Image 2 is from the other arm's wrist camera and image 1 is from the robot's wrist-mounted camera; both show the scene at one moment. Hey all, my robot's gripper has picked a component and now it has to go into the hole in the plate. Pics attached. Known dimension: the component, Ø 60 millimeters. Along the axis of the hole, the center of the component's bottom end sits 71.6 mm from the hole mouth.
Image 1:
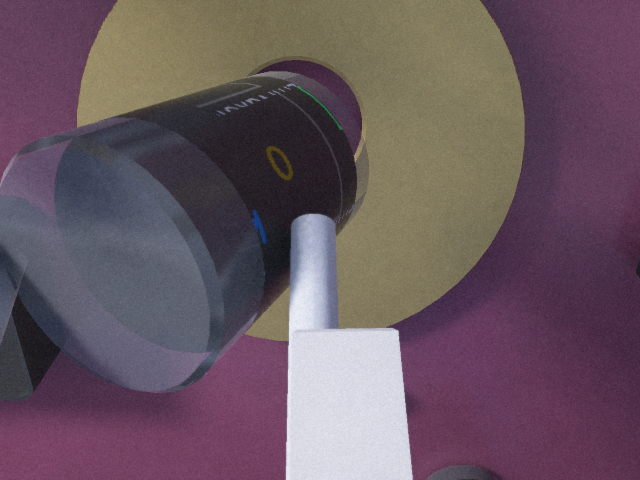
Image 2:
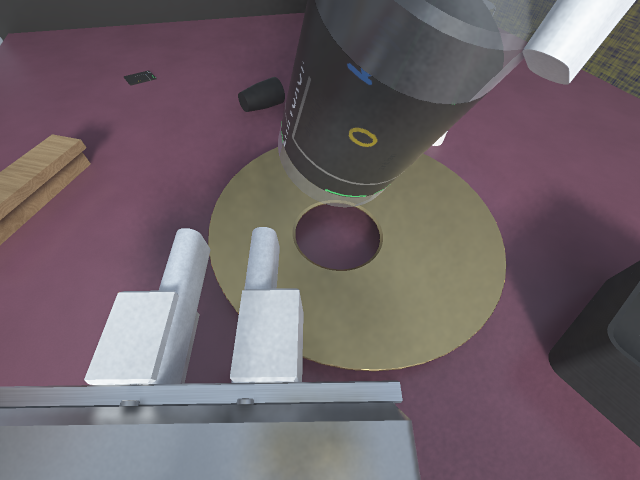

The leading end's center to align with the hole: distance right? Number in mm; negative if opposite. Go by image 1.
1.8
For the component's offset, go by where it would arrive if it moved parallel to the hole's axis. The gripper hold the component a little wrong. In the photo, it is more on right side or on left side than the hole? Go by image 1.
Left side
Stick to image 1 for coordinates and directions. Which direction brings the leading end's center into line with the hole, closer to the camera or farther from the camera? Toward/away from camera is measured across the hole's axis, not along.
Farther
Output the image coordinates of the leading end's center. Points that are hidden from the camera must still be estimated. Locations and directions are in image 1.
(288, 160)
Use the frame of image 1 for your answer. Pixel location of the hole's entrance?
(297, 128)
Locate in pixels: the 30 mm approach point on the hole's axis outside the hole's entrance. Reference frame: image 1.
(294, 148)
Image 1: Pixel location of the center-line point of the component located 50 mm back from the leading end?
(204, 212)
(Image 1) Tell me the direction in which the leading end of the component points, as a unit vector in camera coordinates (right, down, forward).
[0.40, -0.40, 0.82]
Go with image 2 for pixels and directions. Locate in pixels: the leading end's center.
(336, 154)
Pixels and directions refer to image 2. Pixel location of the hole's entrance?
(337, 232)
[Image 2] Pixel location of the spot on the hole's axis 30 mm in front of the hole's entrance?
(342, 202)
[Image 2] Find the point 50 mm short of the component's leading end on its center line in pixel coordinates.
(381, 75)
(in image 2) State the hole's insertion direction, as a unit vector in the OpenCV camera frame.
[-0.04, 0.60, 0.80]
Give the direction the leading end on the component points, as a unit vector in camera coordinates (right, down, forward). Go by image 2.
[-0.26, 0.28, 0.92]
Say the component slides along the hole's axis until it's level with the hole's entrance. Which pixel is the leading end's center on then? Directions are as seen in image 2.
(327, 239)
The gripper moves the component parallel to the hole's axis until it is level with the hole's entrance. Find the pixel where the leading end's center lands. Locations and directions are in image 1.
(295, 106)
